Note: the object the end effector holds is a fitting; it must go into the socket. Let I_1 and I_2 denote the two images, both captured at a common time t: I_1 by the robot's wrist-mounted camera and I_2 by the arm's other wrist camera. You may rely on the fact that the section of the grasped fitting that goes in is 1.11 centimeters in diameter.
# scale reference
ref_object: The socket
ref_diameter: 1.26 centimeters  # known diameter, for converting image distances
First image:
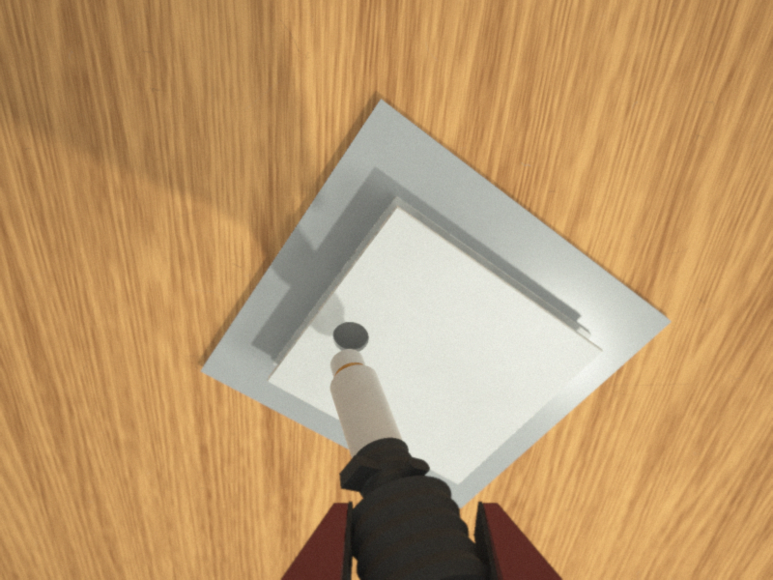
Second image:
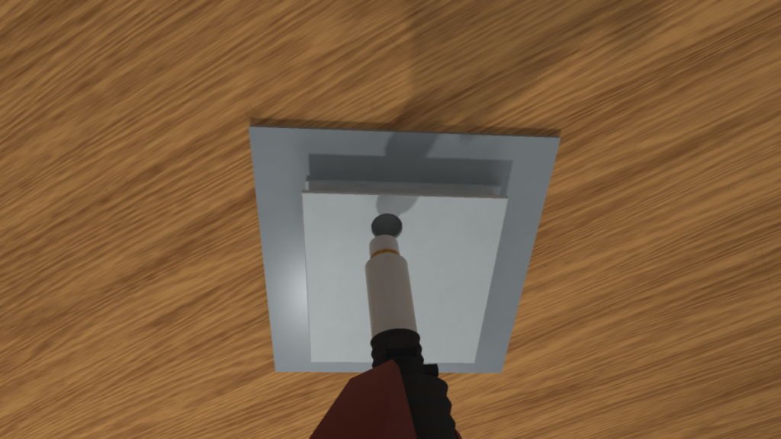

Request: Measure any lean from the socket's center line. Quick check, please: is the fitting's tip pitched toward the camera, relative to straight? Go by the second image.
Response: Yes
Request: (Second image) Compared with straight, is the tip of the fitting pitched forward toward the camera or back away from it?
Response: The tip is pitched forward toward the camera.
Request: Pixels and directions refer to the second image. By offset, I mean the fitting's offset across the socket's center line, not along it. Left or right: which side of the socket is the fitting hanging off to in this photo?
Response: left
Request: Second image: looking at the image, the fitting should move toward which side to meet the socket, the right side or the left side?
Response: the right side
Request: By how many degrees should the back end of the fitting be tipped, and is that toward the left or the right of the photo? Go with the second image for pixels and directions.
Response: 3°, toward the left.
